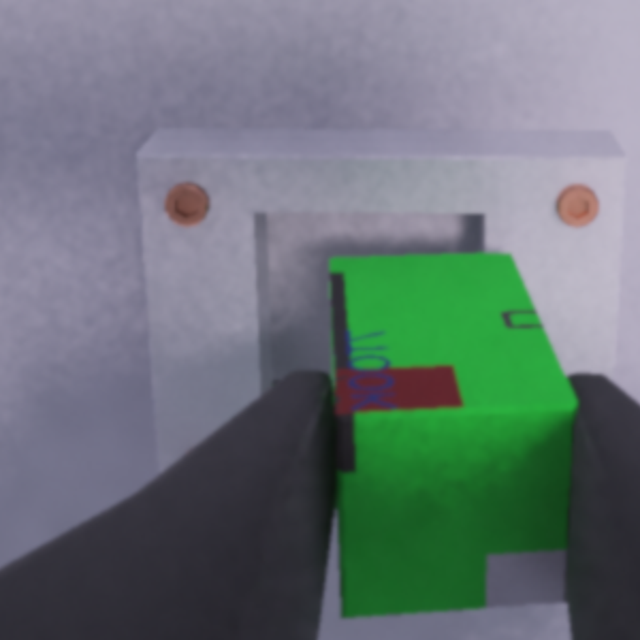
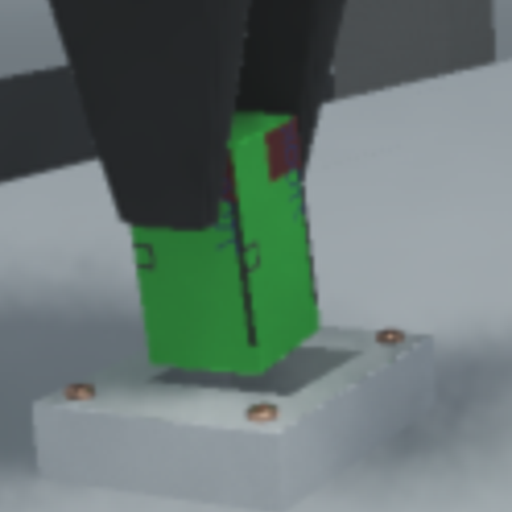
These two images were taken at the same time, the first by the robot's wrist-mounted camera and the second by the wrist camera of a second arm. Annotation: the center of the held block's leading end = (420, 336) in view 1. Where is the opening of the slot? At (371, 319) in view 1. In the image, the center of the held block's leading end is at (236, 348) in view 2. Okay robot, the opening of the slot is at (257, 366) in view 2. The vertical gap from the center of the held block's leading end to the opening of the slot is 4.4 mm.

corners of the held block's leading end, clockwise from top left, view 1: (333, 260), (506, 254), (501, 407), (336, 415)
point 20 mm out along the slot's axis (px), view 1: (363, 397)
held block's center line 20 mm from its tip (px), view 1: (438, 423)
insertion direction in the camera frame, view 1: [-0.05, -0.30, 0.95]
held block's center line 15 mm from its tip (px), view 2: (224, 258)
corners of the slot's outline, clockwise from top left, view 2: (145, 381), (227, 338), (365, 351), (289, 396)
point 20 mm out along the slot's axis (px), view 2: (249, 245)
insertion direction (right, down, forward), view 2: [0.04, 0.96, 0.27]
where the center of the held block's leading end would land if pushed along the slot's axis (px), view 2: (238, 375)
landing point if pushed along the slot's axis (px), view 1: (420, 320)
